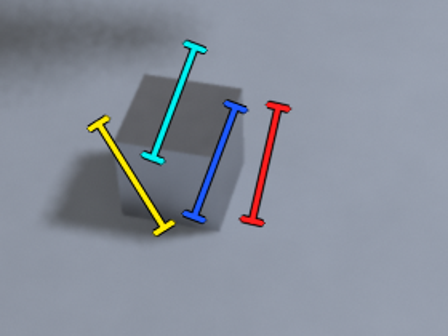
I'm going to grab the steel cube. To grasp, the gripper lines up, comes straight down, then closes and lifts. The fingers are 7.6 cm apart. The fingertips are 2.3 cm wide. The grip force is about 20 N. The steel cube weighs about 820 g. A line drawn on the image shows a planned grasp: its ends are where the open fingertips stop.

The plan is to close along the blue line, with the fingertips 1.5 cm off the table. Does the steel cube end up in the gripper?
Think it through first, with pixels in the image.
Open fingertips: (194, 216) and (235, 106)
Way in: clear.
The fingers overlap it by 3.2 cm from their tips.
Width at the pads: 4.7 cm
Once gripped, the pads press on it head-on.
Weight: about 820 g
Center of mass: (181, 152), 1.7 cm horizontally from the middle of where it's gripped
The pads can hold that.
Answer: Yes.
